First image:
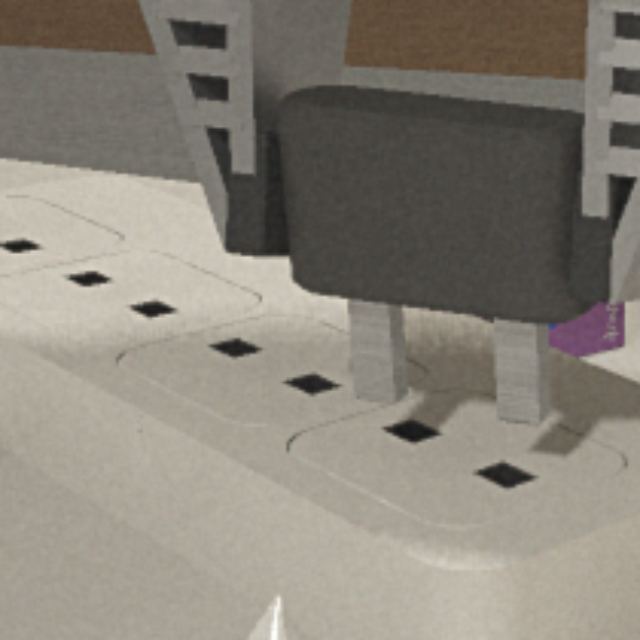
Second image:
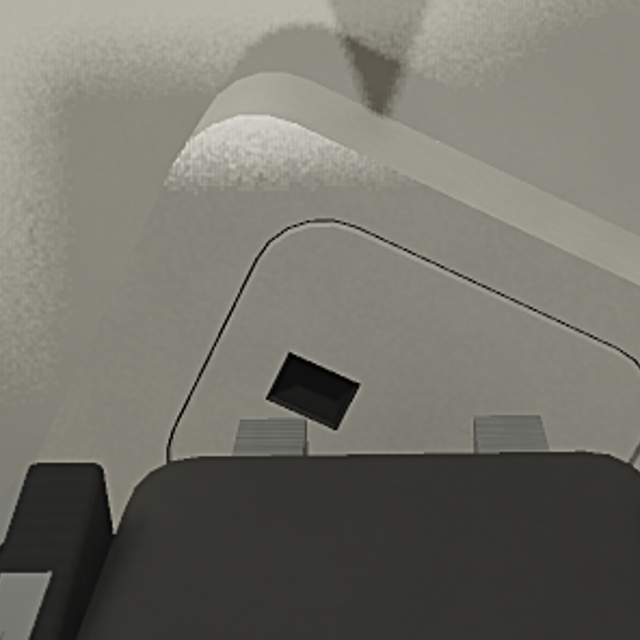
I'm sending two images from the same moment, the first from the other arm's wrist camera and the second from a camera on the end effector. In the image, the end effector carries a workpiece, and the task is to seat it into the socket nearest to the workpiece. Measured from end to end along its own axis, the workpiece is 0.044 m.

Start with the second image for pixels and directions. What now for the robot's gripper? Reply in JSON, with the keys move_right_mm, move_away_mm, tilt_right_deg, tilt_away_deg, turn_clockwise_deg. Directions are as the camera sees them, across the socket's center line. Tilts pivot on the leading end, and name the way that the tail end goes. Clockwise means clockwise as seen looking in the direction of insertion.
{"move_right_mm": 1.9, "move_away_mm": 4.8, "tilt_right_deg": 0, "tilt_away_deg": -1, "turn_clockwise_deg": 27}
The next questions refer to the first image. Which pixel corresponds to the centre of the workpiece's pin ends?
x=452, y=409
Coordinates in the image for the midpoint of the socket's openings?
x=457, y=452
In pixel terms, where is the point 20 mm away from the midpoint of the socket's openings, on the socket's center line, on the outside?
x=450, y=325
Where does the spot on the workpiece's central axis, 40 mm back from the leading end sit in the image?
x=438, y=133
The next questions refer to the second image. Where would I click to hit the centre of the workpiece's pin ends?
x=390, y=434
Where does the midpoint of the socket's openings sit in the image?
x=409, y=435
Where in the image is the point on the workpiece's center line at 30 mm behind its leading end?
x=393, y=630
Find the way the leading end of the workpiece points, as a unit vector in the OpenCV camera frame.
[0.01, -0.23, 0.97]
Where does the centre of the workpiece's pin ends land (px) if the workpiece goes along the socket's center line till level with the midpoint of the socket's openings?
x=389, y=392
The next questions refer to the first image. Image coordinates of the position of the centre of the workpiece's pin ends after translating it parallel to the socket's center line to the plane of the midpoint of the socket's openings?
x=455, y=467
